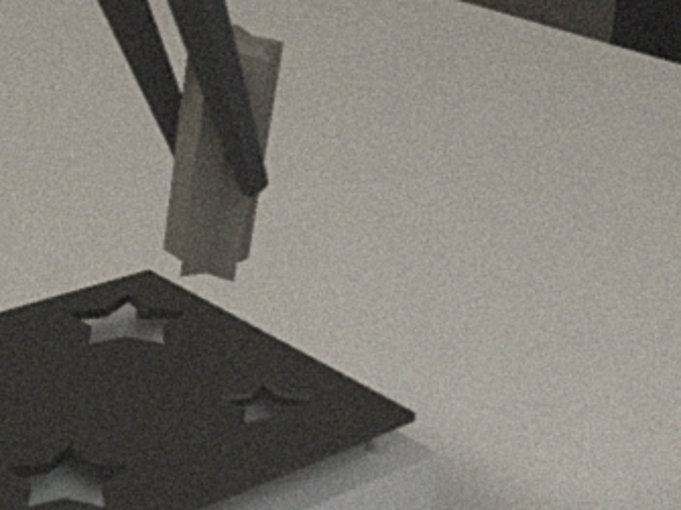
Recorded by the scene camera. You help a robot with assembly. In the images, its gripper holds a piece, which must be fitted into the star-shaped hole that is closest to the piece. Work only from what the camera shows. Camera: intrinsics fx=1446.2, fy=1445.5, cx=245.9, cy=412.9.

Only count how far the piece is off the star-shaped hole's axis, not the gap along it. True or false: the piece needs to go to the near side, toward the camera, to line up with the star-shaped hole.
False

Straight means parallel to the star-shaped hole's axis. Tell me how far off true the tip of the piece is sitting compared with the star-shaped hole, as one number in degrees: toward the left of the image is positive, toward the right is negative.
6.9°

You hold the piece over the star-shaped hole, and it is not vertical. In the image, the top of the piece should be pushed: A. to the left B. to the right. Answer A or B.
A

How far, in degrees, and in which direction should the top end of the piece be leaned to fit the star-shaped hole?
6.9° to the left

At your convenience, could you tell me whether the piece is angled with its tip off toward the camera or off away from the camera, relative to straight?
Away

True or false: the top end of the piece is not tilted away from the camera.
True

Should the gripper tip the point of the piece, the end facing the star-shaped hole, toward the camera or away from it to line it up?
Toward the camera

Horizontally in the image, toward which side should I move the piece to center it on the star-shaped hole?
The right.
